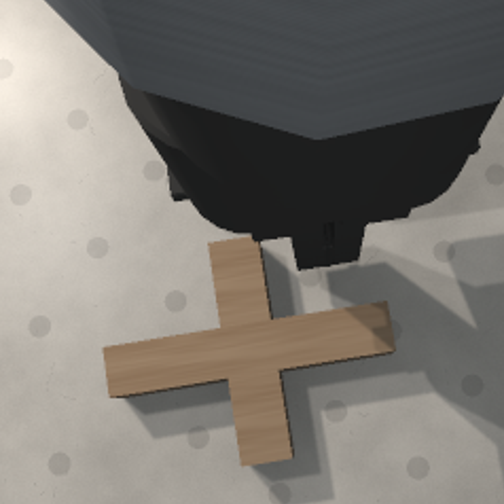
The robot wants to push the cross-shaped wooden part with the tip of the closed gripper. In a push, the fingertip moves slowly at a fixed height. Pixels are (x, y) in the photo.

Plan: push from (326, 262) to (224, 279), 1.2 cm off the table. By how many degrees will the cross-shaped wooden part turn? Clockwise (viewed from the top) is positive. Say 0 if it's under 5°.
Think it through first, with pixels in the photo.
In the photo, it goes mostly left.
The center of mass is at (252, 350).
The push's line passes above the center of mass.
Pushing left, above the center of mass, turns it counterclockwise.
Answer: -29
